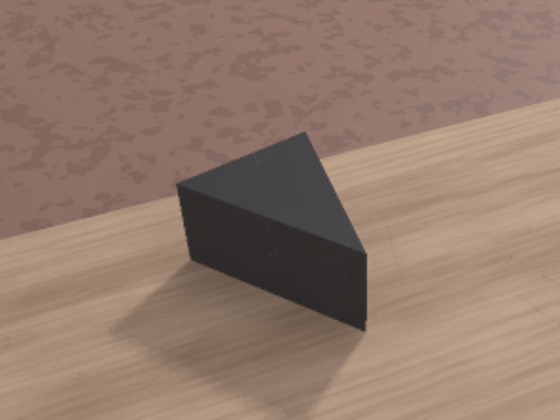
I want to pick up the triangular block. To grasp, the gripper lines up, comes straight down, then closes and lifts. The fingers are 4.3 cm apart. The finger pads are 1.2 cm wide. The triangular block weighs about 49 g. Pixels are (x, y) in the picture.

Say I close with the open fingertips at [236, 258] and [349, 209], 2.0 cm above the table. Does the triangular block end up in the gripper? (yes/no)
yes
